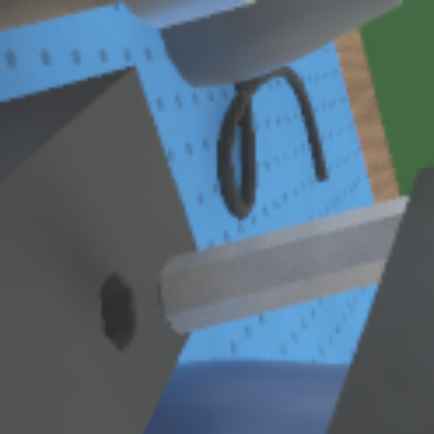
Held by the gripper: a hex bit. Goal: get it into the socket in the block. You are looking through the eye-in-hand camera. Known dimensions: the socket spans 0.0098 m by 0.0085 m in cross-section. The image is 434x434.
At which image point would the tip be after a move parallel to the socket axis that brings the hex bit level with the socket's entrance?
(119, 310)
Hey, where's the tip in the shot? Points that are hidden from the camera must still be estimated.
(170, 296)
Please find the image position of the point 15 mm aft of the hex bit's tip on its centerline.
(284, 267)
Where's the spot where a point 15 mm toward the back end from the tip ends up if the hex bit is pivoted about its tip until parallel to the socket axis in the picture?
(284, 267)
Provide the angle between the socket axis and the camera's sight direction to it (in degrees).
64°
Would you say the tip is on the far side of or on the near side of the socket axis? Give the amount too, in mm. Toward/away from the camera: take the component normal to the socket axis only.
0.0 mm
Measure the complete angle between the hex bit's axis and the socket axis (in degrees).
0°
